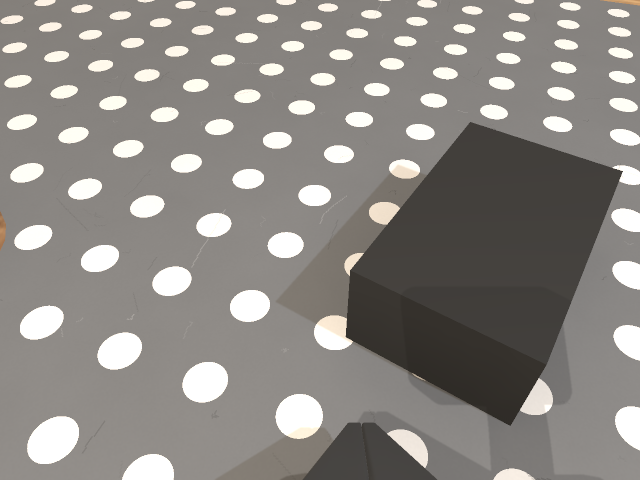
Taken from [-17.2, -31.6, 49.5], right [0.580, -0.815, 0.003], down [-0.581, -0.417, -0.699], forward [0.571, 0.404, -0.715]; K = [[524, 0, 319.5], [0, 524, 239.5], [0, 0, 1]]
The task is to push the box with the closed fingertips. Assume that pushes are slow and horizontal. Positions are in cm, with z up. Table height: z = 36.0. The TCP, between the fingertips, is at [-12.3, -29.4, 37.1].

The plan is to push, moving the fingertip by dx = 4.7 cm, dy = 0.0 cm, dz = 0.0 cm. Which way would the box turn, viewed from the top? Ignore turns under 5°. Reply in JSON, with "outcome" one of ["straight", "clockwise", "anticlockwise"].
{"outcome": "straight"}

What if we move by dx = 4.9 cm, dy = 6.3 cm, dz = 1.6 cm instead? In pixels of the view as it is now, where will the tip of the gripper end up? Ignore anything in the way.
[278, 188]

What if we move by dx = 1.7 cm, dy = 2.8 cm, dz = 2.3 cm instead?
[306, 288]

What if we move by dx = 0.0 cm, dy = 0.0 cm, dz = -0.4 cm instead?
[359, 453]
